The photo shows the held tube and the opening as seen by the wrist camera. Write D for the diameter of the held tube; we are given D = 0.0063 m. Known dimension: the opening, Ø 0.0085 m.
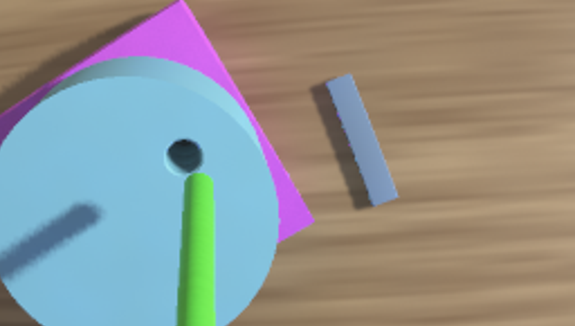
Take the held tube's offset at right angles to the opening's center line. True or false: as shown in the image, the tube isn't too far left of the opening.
True

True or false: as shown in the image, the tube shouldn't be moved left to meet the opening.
False

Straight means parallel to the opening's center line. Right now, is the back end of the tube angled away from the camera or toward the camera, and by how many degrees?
Away from the camera, 11.9 degrees

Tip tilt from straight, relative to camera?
11.9° toward the camera.
